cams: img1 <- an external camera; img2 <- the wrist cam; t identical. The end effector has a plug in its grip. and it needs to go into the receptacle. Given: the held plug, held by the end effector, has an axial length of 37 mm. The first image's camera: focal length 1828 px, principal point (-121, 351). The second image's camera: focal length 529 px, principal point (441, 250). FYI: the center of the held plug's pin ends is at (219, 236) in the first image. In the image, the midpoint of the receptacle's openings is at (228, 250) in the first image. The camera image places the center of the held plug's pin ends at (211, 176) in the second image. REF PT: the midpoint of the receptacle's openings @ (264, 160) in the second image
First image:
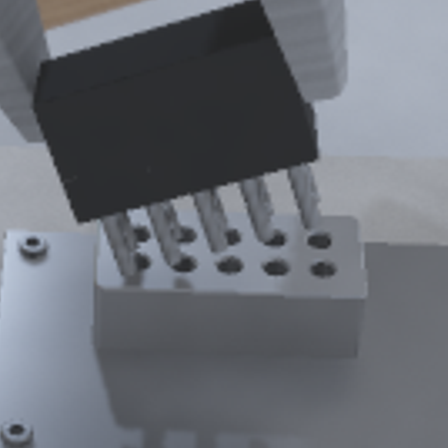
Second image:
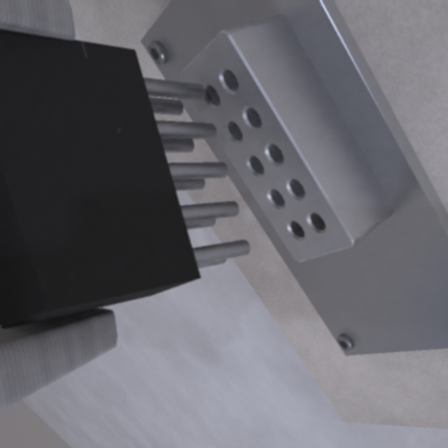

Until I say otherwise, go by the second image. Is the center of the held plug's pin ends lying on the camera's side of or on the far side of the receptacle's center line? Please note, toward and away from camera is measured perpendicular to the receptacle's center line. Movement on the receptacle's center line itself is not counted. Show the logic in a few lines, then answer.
The second image: leading end at (211, 176), receptacle at (264, 160)
The first image: leading end at (219, 236), receptacle at (228, 250)
Let g be the gap along the axis, d the offset away from the second image's camera, and s the offset downward in the second image
s ≈ -2.1 mm
In the second image it looks 10.7 mm out along the axis: 0.83 g + 0.56 d + 0.01 s = 10.7
In the first image it looks 2.2 mm out along the axis: 0.77 g - 0.63 d + 0.03 s = 2.2
Solving: g = 8.4 mm, d = 6.7 mm
Answer: far side
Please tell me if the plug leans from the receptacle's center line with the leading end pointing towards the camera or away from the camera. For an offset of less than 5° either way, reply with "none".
away
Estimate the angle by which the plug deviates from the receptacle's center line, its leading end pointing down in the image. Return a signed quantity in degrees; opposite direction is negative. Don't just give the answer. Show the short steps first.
Leading end at (211, 176)
30 mm back along its center line: (40, 183)
If it were straight, that would be at (62, 251)
The difference has a component of 71.4 px up in the image
At about 6.81 px/mm, that's 71.4 / 6.81 = 10.5 mm
Its back end leans asin(10.5 / 30) = 20° that way, so its leading end points down in the image
Answer: 20
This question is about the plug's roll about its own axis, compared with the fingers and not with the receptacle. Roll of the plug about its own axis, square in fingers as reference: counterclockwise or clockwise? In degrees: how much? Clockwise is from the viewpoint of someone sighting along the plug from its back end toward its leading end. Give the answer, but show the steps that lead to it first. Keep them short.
Across its leading end, its midline runs from (187, 93) to (235, 258)
Square in the fingers, that would run from (201, 86) to (220, 260)
So it's rolled about 16° counterclockwise
Answer: counterclockwise, 16°
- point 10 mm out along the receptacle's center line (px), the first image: (233, 206)
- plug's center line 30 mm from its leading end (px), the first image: (167, 86)
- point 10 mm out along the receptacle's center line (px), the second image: (226, 181)
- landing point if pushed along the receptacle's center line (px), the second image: (243, 159)
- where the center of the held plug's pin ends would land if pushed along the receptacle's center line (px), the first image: (216, 273)
